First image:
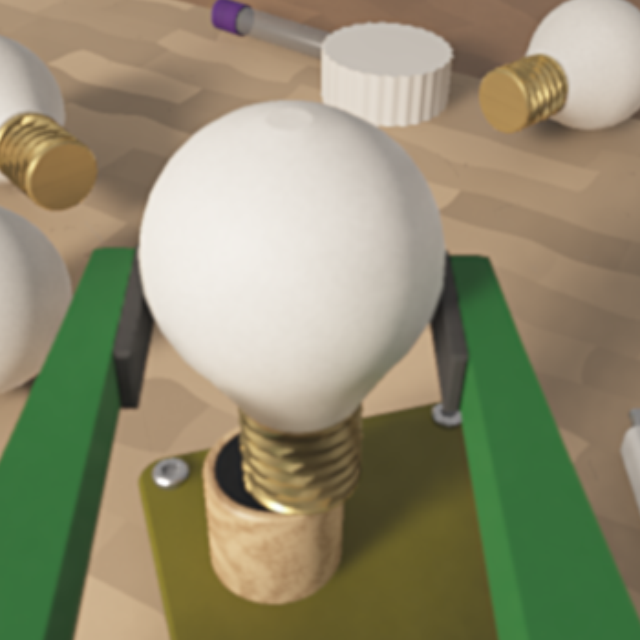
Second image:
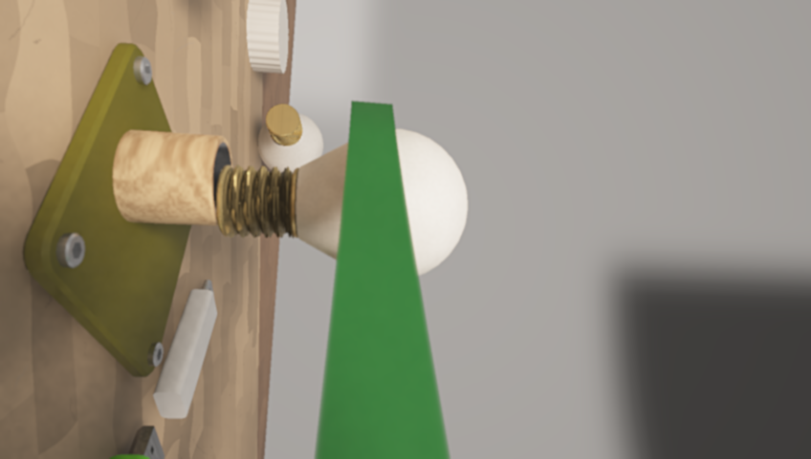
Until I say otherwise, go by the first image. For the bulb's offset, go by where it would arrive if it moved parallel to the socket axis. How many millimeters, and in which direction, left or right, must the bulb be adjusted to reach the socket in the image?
4.1 mm, left
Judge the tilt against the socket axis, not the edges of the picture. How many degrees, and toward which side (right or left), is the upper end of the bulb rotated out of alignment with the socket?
2° to the left
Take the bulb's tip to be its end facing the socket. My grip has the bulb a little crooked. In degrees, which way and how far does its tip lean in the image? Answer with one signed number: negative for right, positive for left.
-2°
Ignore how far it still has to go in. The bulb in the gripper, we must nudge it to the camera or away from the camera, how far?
Away from the camera, 2.0 mm.
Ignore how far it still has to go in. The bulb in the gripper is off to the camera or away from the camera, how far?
To the camera, 2.0 mm.
